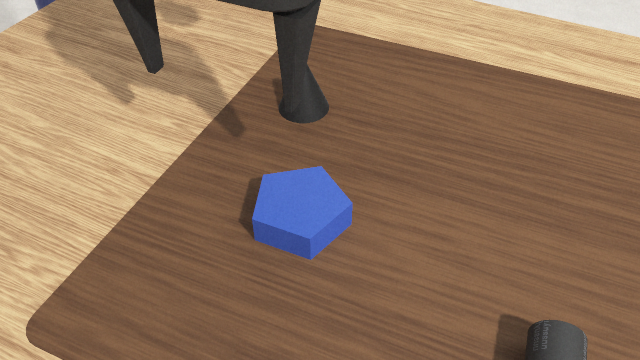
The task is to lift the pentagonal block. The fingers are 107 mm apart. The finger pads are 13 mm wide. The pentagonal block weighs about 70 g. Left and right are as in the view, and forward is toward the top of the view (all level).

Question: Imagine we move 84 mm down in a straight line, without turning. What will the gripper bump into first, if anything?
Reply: The pentagonal block
